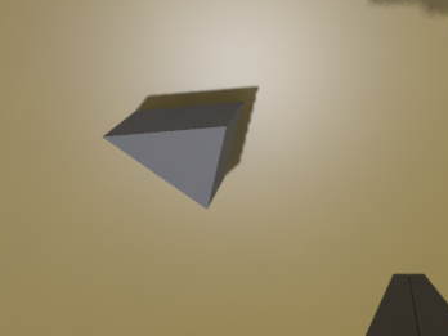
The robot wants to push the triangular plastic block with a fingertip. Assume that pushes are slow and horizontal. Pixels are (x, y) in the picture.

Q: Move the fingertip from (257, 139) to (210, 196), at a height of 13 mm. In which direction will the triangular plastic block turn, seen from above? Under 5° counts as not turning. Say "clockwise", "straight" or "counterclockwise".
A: clockwise
